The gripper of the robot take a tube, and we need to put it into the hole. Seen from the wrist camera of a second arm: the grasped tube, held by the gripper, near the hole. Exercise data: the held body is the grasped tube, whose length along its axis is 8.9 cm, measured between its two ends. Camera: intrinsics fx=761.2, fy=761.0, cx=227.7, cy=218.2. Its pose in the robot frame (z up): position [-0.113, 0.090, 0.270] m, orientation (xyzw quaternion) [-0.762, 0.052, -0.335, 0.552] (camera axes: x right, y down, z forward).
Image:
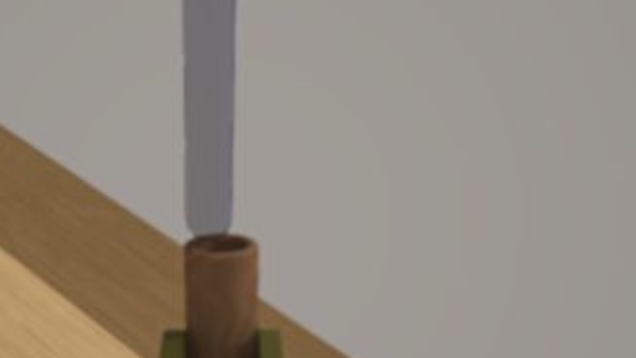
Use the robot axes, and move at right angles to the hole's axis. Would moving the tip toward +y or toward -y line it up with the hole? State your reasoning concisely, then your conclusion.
Move to the right ≈ 2.2 mm, along [0.78, -0.43, 0.46]
Move away from the viewer ≈ -2.5 mm, along [0.45, 0.89, 0.07]
y: 2.2 × -0.43 + -2.5 × 0.89 = -3.2 mm
Answer: -y
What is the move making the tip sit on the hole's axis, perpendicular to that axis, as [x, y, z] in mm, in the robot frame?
[0.6, -3.2, 0.8]
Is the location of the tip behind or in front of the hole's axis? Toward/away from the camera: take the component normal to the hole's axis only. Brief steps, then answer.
Tip at (208, 238), hole at (221, 243)
Gap along the axis ≈ 0.3 mm
Pushed straight in, it lands at (208, 239)
Its miss has a component of 4.3 px away from the viewer
Scale that way ≈ 1.69 px/mm
Offset = 4.3 / 1.69 = 2.5 mm
Answer: behind
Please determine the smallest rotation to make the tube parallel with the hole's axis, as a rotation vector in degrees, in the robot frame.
[-7, 3, -4]
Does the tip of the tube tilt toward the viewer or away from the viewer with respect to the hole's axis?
away
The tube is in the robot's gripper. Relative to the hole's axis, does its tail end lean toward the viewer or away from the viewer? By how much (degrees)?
toward, 8°
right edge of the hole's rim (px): (247, 243)
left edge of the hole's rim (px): (194, 243)
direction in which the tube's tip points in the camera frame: [-0.01, 0.91, 0.41]
